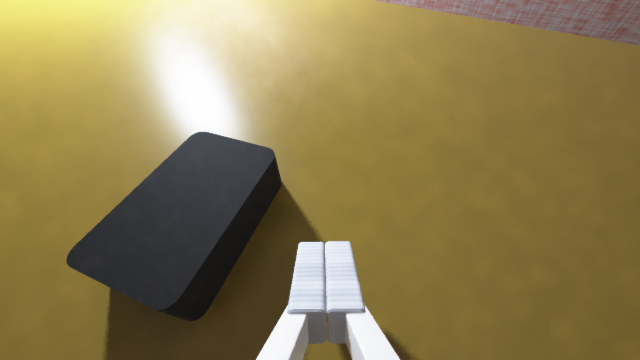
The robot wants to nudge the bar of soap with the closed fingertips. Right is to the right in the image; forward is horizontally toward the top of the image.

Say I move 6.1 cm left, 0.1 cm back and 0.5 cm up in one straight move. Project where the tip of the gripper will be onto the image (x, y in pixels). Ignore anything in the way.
(180, 252)

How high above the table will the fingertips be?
2.2 cm

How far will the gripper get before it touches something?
About 3.4 cm

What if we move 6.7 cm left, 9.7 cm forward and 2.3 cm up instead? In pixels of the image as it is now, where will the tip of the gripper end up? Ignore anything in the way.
(213, 86)

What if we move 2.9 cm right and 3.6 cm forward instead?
(379, 187)

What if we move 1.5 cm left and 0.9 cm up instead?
(288, 246)

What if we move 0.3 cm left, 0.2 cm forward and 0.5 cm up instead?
(316, 245)
